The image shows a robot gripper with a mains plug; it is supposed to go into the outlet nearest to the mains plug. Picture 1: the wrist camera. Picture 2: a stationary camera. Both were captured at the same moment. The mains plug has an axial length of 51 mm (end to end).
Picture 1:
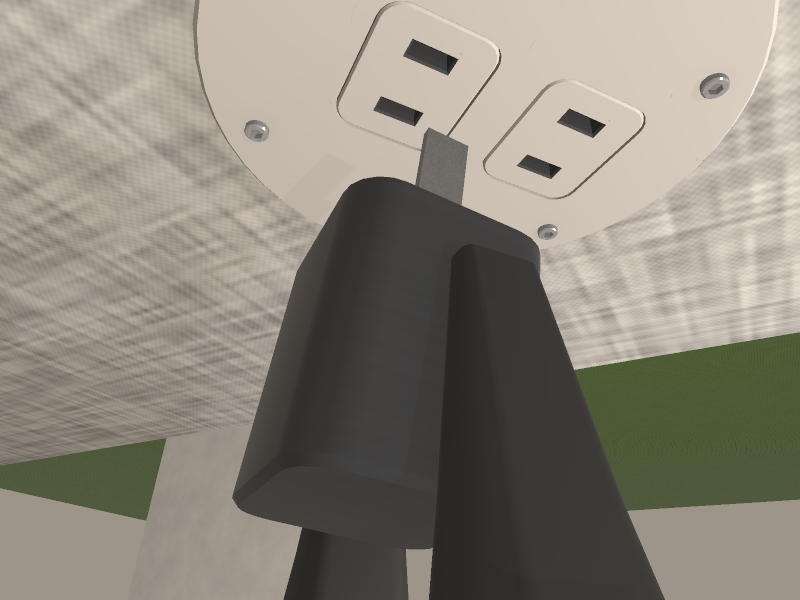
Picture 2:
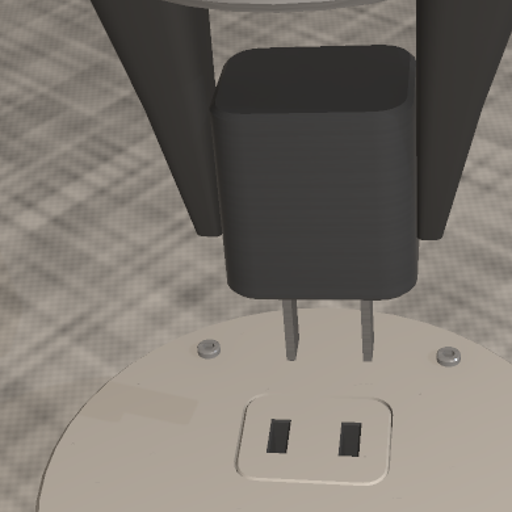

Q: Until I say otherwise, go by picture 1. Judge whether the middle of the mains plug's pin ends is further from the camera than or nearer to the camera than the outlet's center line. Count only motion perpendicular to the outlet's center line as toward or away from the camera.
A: nearer

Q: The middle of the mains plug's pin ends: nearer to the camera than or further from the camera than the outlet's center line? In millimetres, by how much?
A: nearer, 3 mm

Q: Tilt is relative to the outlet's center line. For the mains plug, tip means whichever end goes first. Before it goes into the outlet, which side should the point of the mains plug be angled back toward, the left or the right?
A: It should be angled back toward the left.

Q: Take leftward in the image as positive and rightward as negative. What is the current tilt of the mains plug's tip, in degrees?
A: -6.0°

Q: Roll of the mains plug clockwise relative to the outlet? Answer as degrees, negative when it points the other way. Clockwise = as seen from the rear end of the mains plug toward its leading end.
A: -0.1

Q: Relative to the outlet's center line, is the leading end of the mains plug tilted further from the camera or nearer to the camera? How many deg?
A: further, 1.6°

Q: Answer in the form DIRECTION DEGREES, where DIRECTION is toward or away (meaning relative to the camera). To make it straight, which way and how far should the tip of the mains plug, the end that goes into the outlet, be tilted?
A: toward 1.6
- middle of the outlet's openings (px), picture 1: (413, 86)
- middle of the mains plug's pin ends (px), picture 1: (426, 166)
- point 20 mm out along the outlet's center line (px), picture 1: (410, 173)
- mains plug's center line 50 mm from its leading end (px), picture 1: (369, 511)
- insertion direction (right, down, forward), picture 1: [0.03, -0.86, 0.51]
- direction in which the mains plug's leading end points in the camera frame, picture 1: [0.13, -0.84, 0.53]
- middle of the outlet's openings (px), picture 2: (314, 437)
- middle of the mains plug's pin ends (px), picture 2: (330, 351)
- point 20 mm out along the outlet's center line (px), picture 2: (309, 353)
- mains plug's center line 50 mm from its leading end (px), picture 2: (314, 81)
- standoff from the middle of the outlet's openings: 21 mm
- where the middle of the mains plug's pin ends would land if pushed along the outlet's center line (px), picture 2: (335, 441)
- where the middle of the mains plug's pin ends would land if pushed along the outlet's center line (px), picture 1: (427, 71)

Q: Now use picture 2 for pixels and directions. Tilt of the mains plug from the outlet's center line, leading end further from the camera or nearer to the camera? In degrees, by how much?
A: nearer, 6.2°

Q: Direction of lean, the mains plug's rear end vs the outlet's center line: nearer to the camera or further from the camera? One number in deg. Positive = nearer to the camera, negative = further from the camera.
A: -6.2
